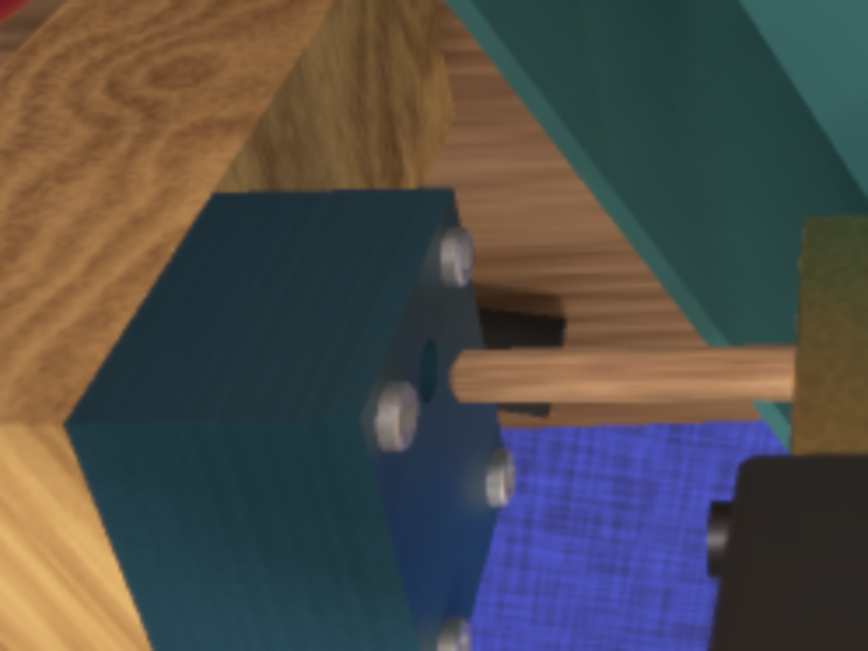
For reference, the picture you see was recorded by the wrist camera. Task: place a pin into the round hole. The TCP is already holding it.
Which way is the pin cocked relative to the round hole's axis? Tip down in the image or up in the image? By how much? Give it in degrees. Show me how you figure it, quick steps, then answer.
Tip at (457, 376)
30 mm back along its center line: (728, 373)
If it were straight, that would be at (739, 370)
The difference has a component of 2.6 px down in the image
At about 9.95 px/mm, that's 2.6 / 9.95 = 0.3 mm
Its back end leans asin(0.3 / 30) = 1° that way, so its tip points up in the image
So: 1° up
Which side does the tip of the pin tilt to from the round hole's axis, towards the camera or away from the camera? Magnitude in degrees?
11° away
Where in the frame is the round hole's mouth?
(428, 371)
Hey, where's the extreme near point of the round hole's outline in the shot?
(419, 371)
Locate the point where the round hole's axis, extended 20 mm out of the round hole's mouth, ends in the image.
(617, 367)
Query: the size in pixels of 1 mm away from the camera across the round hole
2.9
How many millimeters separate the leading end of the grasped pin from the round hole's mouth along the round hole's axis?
2.9 mm
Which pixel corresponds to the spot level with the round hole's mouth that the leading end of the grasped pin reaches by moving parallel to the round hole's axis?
(429, 377)
